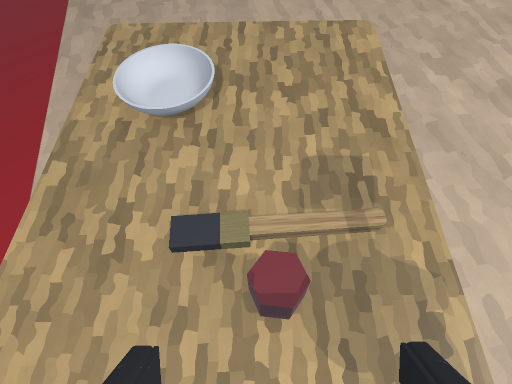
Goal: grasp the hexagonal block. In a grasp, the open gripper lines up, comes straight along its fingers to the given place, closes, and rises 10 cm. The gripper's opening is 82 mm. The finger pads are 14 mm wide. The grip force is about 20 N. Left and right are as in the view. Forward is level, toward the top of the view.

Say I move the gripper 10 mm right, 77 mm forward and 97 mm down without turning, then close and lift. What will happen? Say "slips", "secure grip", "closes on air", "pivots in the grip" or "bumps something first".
closes on air

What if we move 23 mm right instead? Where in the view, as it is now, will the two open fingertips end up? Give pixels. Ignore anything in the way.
(227, 364) and (467, 361)

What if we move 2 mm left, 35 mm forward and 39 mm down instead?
(188, 292) and (350, 289)

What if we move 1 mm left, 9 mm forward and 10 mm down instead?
(167, 340) and (380, 337)

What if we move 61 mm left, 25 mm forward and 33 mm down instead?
(61, 310) and (232, 307)
